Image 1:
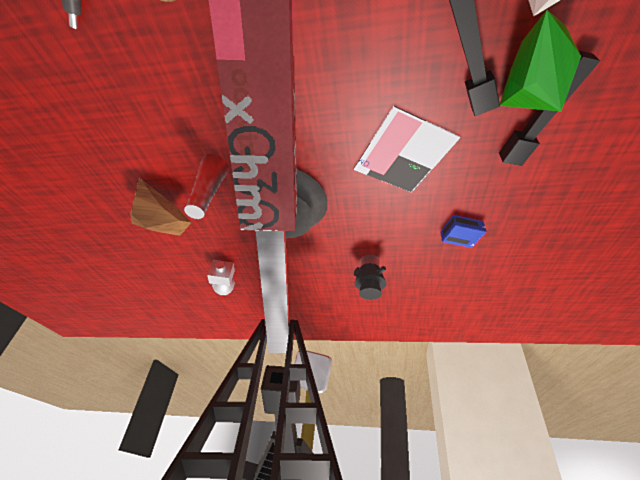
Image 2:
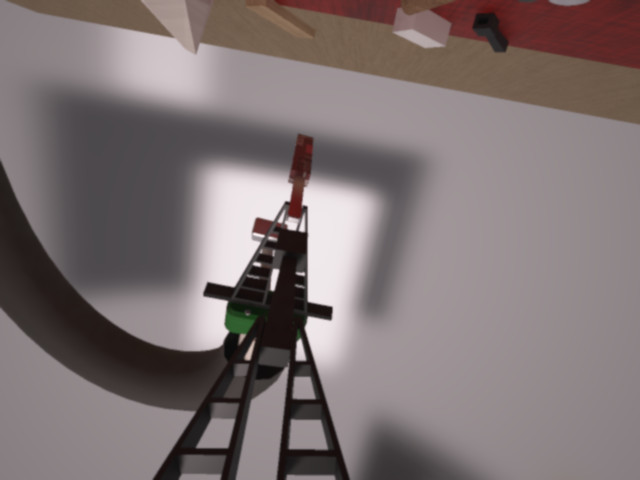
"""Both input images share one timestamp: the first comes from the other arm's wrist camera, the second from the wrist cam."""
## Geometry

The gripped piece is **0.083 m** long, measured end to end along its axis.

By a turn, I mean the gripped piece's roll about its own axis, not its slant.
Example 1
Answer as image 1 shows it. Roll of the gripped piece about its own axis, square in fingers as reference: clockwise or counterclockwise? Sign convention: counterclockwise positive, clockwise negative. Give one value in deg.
+9
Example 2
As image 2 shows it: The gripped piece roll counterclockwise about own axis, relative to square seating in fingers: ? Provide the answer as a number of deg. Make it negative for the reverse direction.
-9
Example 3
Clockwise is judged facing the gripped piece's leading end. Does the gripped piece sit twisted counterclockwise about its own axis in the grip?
yes
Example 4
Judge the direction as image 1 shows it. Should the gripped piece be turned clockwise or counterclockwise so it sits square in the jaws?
clockwise
